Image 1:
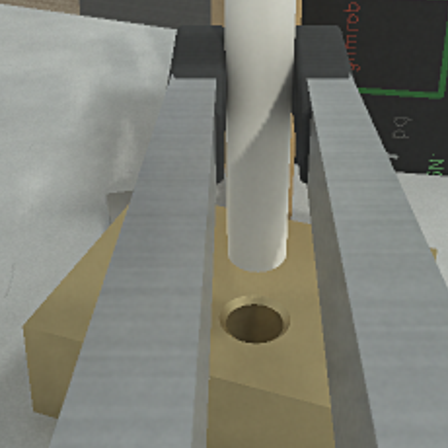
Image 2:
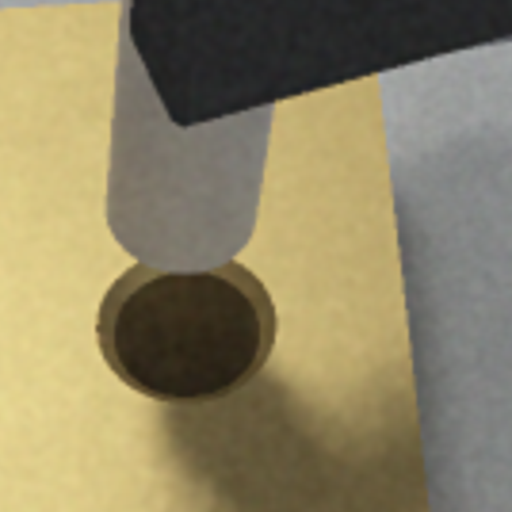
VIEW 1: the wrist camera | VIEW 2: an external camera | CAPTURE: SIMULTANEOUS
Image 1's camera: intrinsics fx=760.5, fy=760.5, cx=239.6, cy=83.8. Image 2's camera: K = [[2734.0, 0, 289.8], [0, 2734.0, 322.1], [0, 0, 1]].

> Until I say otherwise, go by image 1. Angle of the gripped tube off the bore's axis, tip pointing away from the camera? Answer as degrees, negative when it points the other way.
6
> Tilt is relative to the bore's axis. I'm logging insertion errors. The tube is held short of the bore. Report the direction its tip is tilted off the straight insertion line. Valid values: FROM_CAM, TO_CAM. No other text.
FROM_CAM
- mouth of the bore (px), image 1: [254, 318]
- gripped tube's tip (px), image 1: [256, 251]
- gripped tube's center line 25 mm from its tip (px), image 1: [258, 144]
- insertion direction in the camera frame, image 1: [-0.01, 0.92, 0.40]
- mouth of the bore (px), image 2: [186, 325]
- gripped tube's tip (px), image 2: [181, 210]
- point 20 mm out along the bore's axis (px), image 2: [177, 184]
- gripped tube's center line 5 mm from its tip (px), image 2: [185, 171]
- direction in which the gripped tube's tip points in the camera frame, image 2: [-0.10, 0.54, 0.84]
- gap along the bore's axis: 16.4 mm
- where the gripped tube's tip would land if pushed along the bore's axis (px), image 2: [188, 324]
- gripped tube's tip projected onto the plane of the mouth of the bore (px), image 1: [255, 318]
